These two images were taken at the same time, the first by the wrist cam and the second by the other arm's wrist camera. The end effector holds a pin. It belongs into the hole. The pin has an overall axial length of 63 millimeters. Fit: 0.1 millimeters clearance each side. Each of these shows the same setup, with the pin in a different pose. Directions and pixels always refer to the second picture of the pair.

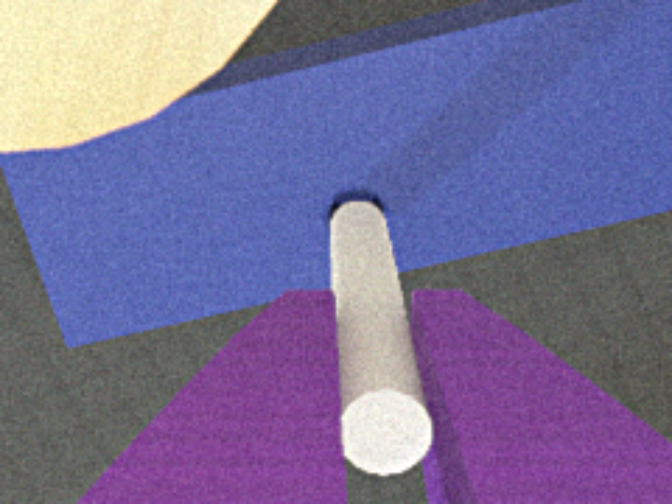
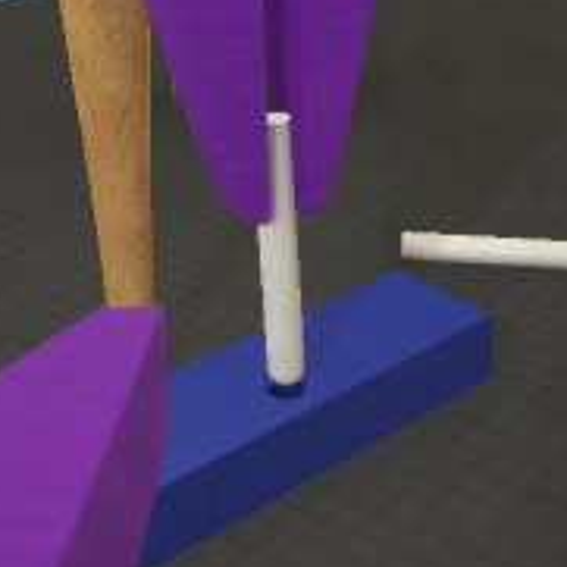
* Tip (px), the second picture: [287, 382]
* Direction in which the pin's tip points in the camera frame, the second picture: [0.05, 0.94, 0.35]

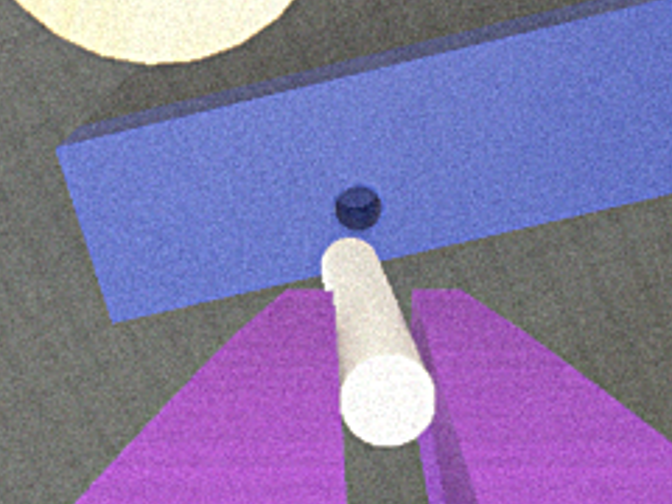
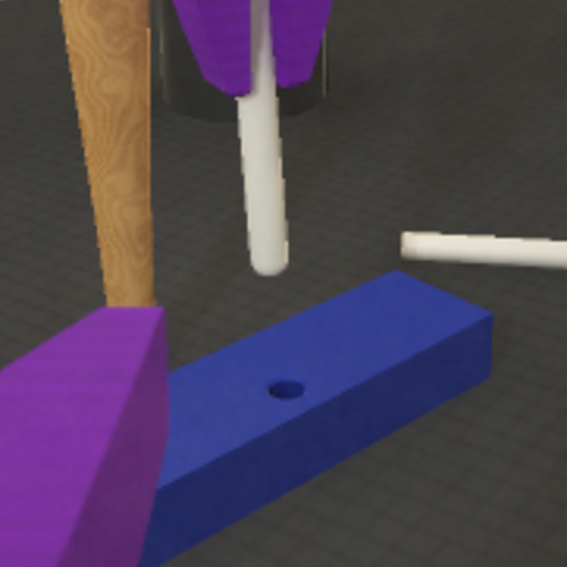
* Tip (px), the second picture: [271, 275]
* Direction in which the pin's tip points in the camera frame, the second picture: [0.06, 0.96, 0.26]

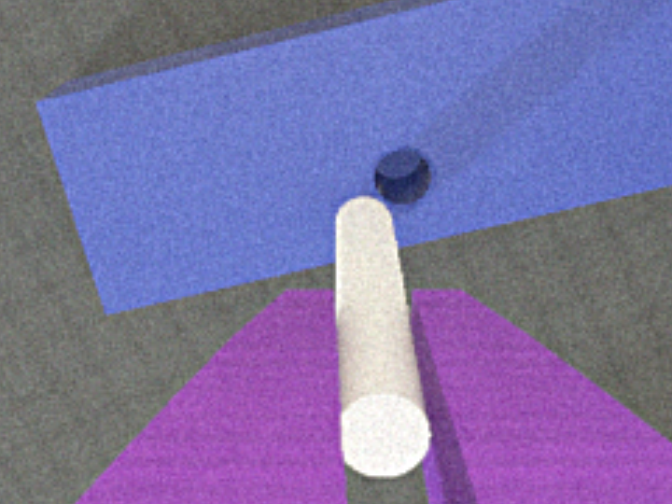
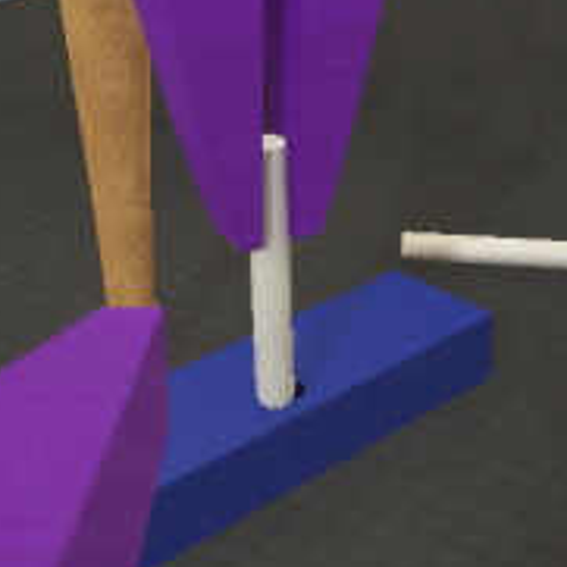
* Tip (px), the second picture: [276, 405]
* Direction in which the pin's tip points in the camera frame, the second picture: [0.02, 0.92, 0.40]

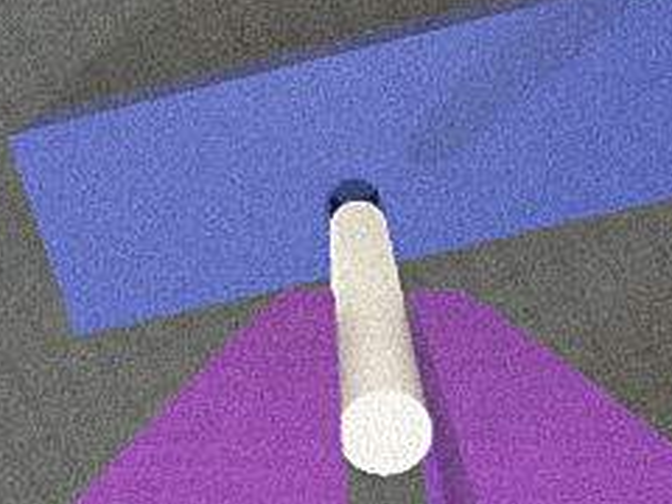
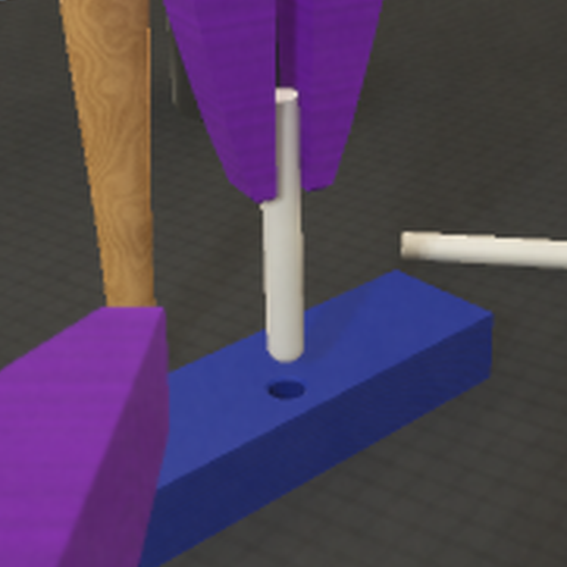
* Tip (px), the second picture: [286, 359]
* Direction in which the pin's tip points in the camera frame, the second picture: [0.01, 0.92, 0.39]
